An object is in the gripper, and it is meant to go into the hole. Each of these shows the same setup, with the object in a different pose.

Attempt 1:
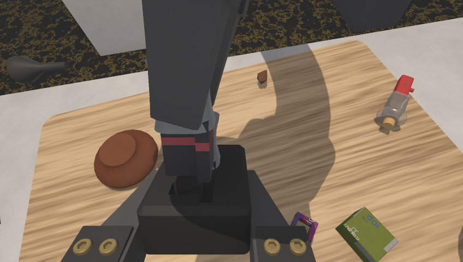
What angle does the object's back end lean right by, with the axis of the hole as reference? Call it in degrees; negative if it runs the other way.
0
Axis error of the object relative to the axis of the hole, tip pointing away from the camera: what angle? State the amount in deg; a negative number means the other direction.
0
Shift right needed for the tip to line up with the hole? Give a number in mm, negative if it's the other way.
0.1

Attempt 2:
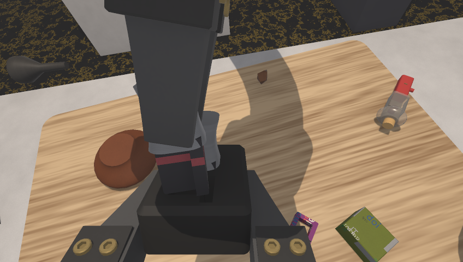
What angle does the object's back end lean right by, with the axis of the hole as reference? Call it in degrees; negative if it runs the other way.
-5
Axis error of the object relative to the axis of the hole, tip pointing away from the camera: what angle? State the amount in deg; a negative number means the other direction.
-2
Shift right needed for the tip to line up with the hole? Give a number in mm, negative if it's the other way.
1.9

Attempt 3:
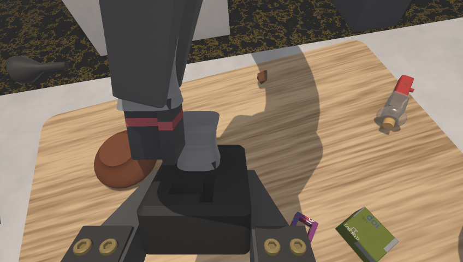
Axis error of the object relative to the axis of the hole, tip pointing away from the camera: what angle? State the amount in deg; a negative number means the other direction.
-3
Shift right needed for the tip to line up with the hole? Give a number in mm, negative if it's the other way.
10.6

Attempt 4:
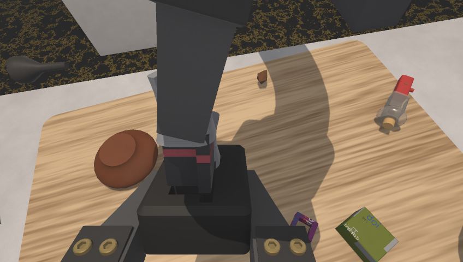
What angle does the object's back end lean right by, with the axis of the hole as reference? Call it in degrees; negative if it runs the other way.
0
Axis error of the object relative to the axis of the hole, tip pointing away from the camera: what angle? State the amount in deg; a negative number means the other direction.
0
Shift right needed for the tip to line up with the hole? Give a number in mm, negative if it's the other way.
0.1

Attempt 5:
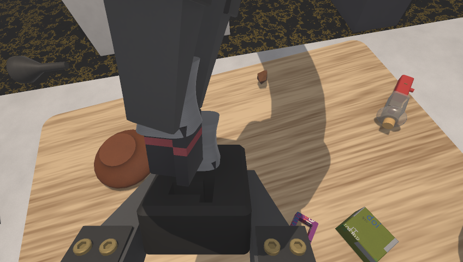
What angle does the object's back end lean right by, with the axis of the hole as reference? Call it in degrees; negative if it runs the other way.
0
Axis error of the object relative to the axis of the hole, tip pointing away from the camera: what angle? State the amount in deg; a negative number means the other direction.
3
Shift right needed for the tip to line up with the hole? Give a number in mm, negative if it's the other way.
5.5

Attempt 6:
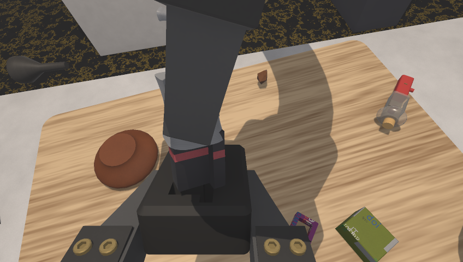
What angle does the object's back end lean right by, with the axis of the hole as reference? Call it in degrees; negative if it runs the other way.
-1
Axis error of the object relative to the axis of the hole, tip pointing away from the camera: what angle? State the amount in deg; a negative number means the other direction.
0
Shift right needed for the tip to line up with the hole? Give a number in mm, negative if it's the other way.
-1.9

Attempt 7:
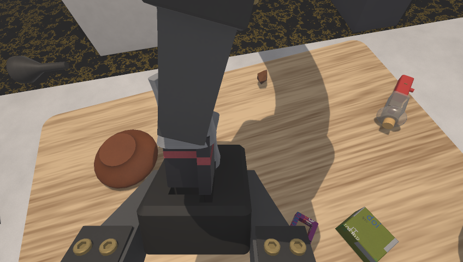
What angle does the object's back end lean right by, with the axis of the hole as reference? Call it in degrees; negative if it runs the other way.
0
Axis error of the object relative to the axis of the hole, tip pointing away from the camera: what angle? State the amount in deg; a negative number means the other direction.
0
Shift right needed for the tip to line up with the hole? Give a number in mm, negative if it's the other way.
0.0

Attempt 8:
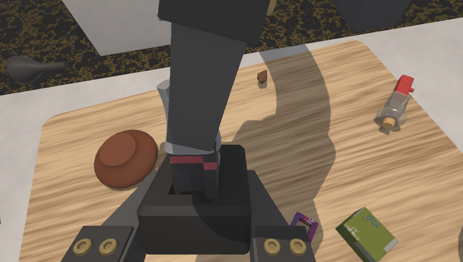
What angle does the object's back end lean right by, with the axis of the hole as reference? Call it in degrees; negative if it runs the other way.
0
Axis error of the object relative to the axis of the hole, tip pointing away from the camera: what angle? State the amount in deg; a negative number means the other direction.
0
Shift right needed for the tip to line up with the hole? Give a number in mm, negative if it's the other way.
-1.9
